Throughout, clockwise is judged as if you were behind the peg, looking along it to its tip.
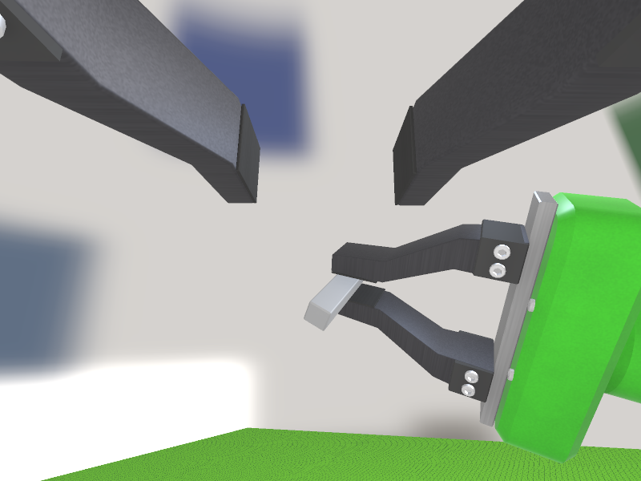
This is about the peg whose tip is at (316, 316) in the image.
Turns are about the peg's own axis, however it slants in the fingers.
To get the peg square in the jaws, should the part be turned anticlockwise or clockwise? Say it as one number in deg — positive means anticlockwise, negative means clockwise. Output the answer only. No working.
-18
